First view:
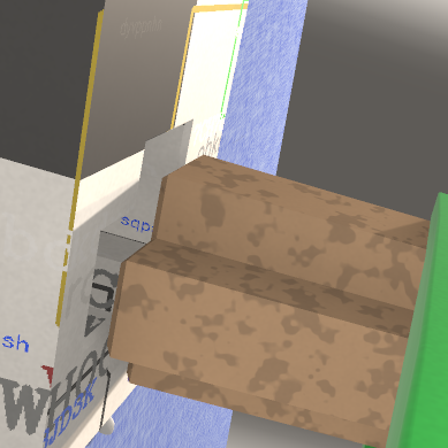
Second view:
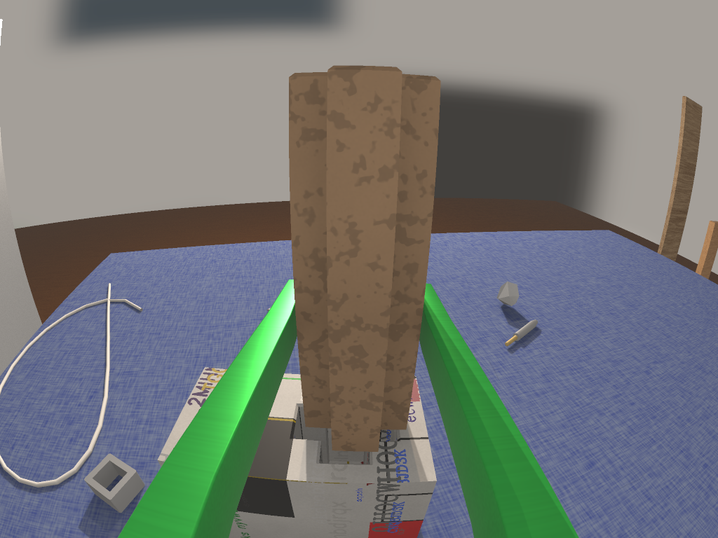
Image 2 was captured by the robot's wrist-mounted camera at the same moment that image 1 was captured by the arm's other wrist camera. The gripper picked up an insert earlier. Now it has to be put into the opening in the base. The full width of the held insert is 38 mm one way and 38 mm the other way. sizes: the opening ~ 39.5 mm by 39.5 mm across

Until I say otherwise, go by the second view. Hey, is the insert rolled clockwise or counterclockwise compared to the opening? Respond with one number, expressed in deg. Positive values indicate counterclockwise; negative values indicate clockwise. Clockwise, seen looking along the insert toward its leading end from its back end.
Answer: -1
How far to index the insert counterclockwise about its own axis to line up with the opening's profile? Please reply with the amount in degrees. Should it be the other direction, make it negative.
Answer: +1
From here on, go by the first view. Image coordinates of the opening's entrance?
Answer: (150, 246)
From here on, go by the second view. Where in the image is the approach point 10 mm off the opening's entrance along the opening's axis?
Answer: (345, 404)
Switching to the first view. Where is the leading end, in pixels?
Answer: (160, 265)
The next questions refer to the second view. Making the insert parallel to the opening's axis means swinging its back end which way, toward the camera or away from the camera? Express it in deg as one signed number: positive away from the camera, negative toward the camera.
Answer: 0
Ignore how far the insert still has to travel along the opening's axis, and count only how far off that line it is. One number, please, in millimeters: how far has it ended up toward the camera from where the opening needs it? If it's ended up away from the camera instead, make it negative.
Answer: -2.4 mm
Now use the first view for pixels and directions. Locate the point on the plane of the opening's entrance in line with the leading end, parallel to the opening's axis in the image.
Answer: (152, 262)
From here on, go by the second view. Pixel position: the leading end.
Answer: (356, 416)
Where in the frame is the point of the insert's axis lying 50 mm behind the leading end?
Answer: (359, 306)
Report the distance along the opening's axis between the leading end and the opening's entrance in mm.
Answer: 1.3 mm
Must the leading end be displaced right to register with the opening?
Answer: no
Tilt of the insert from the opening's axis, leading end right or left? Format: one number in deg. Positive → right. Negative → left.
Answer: 0
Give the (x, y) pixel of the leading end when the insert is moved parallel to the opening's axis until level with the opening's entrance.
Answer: (356, 418)
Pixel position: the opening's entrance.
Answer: (345, 422)
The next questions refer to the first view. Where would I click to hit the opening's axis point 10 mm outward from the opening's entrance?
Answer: (209, 262)
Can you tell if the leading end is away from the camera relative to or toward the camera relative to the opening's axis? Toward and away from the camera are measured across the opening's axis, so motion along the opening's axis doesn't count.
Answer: away
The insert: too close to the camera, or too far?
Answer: Too far
